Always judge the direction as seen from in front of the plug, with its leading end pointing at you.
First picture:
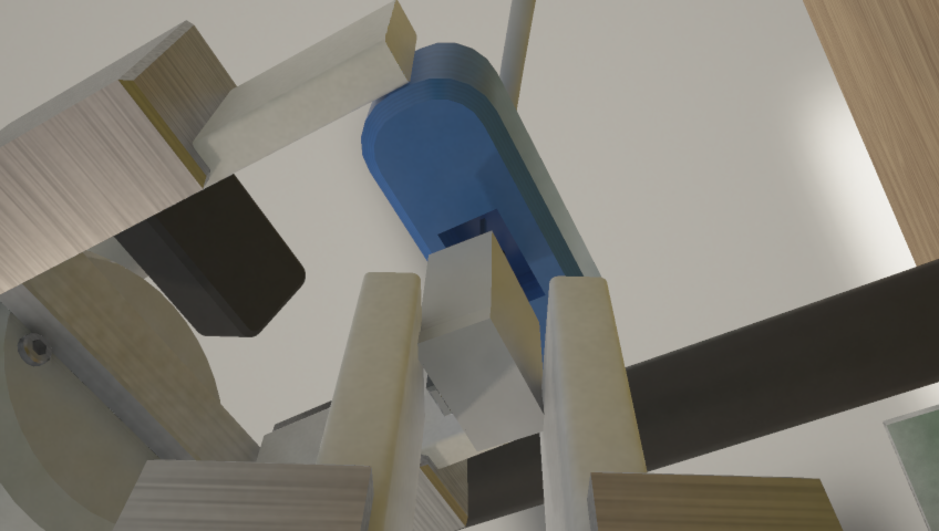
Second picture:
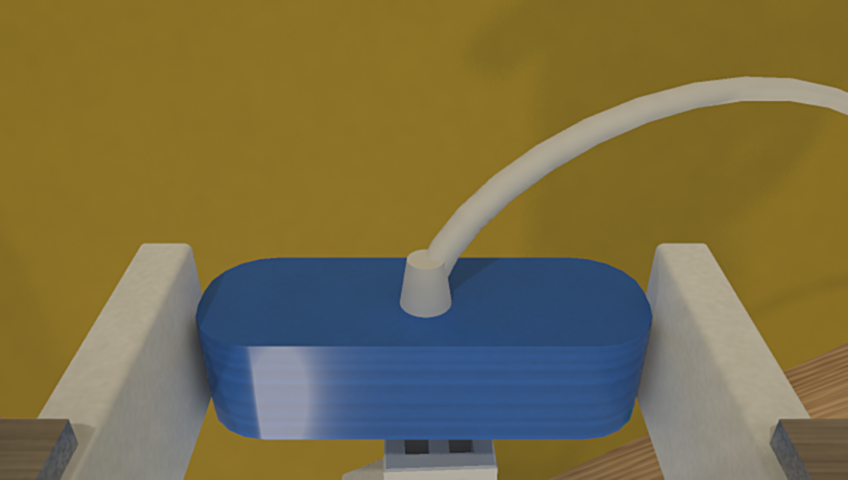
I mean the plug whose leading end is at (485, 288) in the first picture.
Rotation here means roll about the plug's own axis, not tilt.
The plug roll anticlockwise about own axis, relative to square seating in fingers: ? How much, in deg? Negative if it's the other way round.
-25
